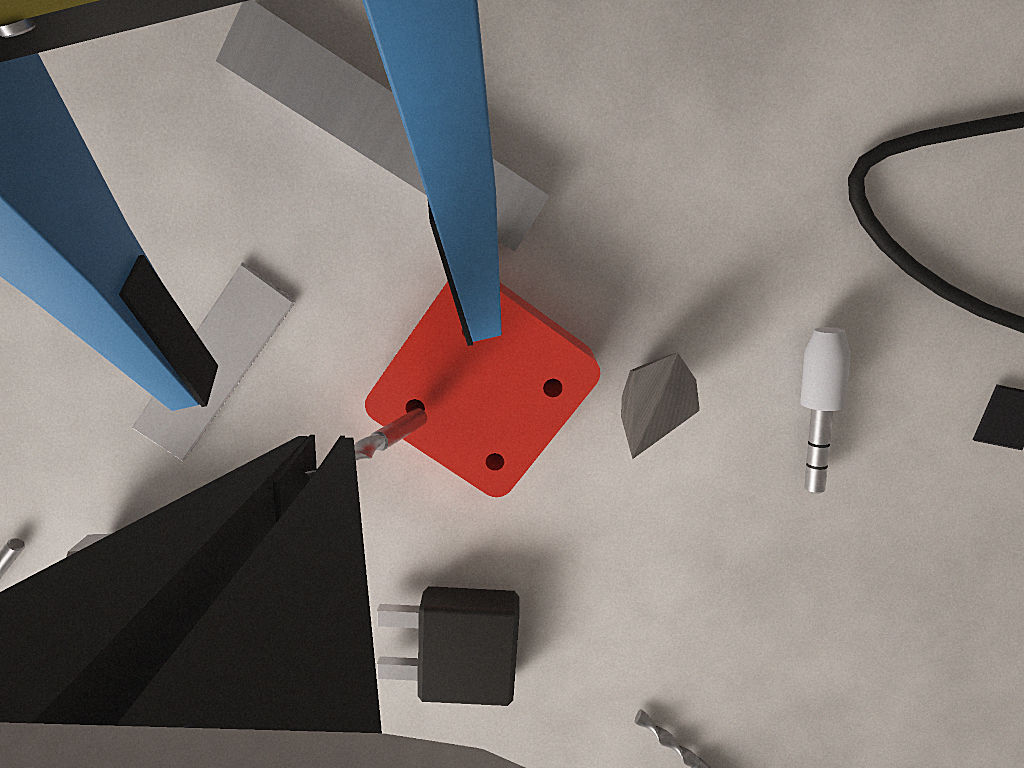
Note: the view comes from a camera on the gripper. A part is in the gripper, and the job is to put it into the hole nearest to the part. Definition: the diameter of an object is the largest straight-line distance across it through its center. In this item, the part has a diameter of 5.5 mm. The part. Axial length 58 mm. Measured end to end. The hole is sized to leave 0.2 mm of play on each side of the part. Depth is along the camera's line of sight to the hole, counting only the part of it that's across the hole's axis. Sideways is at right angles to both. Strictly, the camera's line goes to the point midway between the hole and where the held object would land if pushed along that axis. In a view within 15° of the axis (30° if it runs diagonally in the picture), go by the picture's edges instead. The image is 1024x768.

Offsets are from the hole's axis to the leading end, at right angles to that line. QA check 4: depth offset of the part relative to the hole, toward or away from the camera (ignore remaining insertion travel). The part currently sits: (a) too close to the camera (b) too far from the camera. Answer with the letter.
b
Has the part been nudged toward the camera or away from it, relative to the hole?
Away from it
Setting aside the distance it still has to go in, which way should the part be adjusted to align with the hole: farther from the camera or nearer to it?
Nearer
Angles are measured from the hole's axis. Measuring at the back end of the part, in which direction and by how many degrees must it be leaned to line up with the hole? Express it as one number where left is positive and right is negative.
-17°
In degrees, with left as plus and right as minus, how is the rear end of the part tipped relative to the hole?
+17°
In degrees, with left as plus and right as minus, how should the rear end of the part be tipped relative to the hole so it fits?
-17°
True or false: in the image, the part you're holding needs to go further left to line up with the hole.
True
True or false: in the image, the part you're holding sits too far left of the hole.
False
